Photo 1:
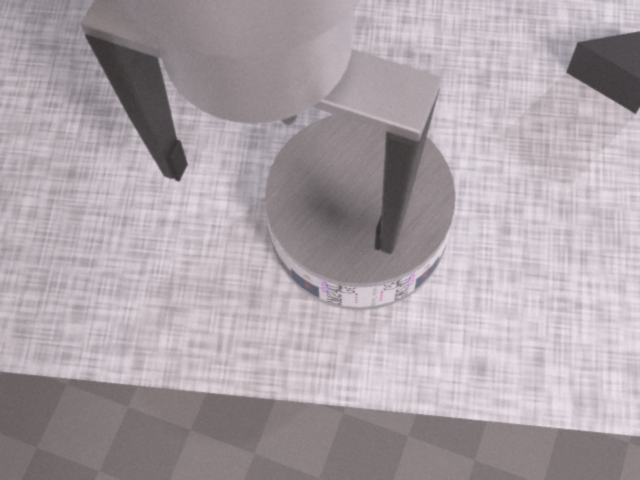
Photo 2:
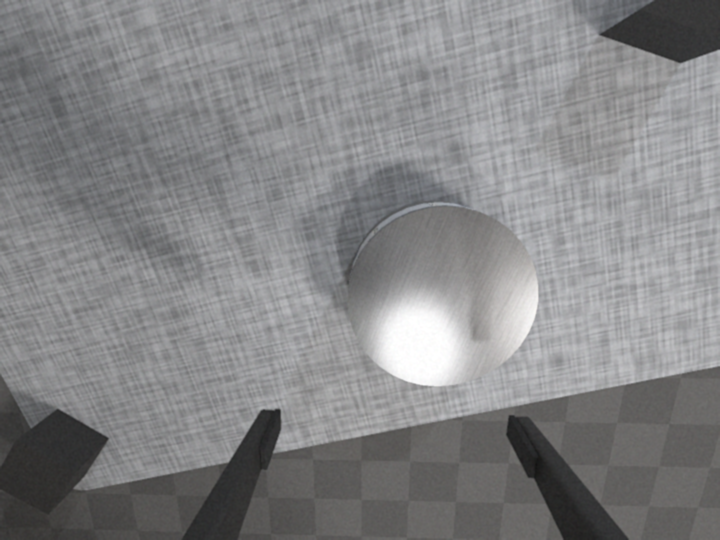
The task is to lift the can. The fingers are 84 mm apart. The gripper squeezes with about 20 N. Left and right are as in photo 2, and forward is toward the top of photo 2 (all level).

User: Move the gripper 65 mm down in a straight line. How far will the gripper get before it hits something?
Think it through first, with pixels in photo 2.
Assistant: Path of the gripper's tip: (393, 421) to (386, 343)
Height above the table: 73 mm to 9 mm
After 40 mm, a finger hits the can at (482, 362).
Answer: About 40 mm
